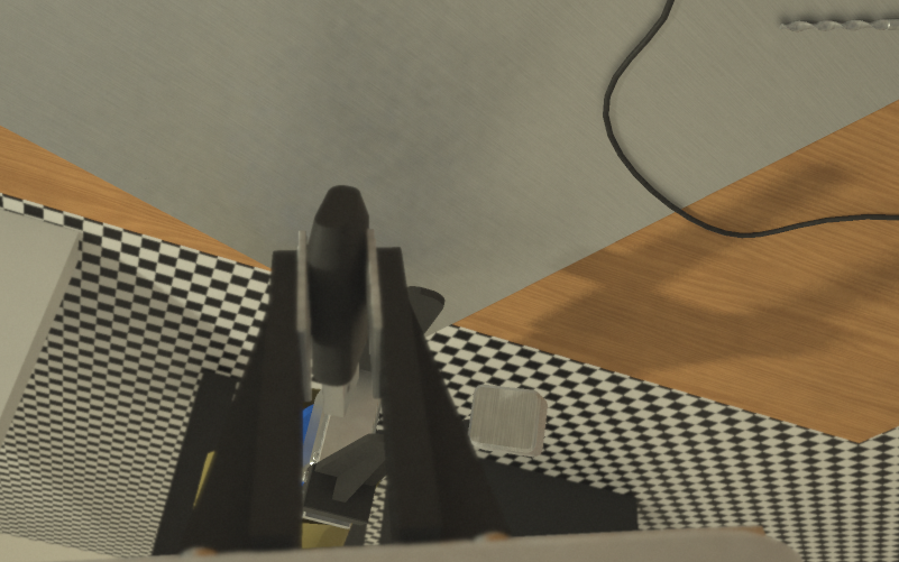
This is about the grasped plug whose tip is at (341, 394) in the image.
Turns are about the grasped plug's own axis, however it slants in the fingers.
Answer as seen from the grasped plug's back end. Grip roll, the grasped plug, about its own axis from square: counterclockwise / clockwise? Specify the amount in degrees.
clockwise, 18°
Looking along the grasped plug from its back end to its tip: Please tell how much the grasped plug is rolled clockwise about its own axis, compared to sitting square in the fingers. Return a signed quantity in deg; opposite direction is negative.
18
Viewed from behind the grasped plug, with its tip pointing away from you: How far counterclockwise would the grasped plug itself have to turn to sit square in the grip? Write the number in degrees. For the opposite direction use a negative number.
18
